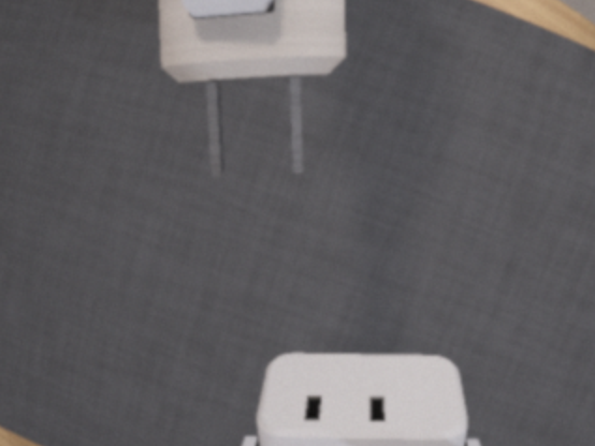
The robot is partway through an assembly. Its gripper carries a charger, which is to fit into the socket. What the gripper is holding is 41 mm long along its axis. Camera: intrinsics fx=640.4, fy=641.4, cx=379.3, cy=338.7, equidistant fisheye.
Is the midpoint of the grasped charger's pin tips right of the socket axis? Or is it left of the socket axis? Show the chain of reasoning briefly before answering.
Tip at [257, 172], socket at [345, 408]
Gap along the axis ≈ 48.7 mm
Pushed straight in, it lands at [275, 408]
Its miss has a component of 69.8 px left
Scale that way ≈ 5.02 px/mm
Offset = 69.8 / 5.02 = 13.9 mm
So: Left
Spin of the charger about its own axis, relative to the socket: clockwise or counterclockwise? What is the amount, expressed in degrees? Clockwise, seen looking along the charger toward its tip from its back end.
Counterclockwise, 8°
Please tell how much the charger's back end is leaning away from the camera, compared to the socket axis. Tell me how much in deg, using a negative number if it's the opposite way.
11
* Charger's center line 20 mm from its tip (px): [253, 47]
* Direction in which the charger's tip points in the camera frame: [0.01, 0.92, 0.40]
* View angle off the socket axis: 50°
